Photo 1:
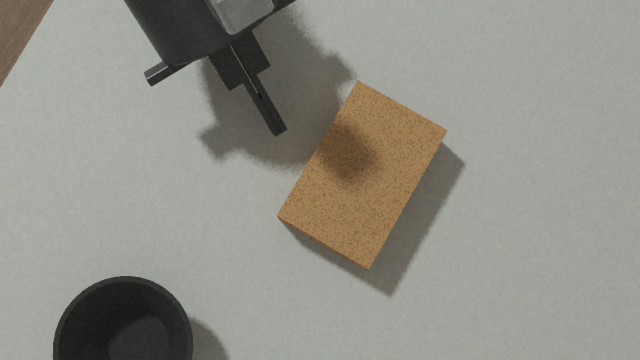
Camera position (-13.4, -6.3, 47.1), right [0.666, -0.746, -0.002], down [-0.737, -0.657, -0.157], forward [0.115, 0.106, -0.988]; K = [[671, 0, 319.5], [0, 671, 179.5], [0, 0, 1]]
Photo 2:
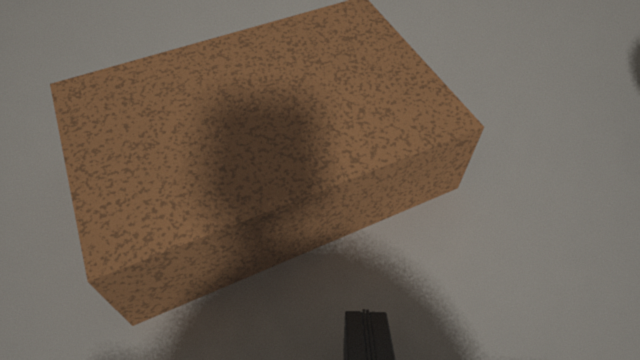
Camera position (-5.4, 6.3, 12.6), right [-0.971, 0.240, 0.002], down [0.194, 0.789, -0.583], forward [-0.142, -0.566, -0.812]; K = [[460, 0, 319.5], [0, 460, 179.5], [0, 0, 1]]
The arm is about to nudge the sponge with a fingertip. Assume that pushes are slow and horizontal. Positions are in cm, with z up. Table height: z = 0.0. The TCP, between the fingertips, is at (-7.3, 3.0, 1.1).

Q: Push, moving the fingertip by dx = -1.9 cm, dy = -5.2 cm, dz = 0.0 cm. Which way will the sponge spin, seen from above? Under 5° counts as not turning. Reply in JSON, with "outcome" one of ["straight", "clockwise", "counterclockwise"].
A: {"outcome": "counterclockwise"}

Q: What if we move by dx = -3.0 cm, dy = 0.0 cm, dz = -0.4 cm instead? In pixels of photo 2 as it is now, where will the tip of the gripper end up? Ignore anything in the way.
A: (471, 307)

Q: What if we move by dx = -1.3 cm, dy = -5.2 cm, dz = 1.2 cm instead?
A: (356, 134)
